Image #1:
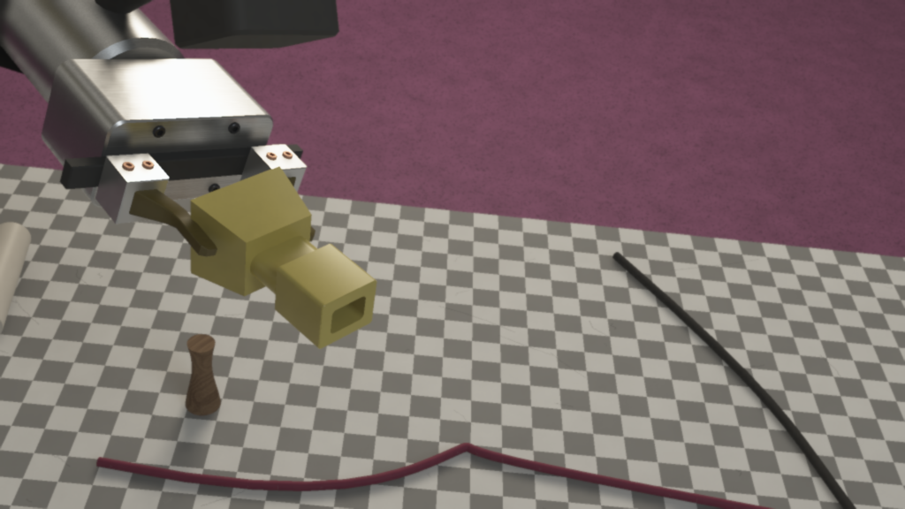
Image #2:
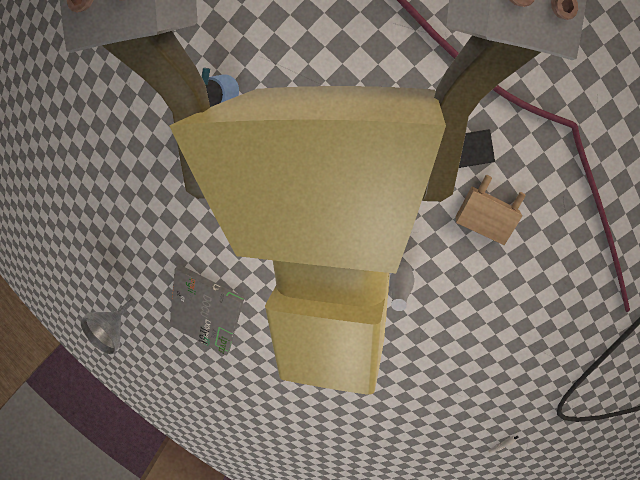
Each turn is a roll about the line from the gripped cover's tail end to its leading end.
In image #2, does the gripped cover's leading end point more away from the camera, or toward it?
away

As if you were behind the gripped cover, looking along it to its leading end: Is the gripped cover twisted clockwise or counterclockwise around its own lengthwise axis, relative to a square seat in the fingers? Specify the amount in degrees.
clockwise, 14°
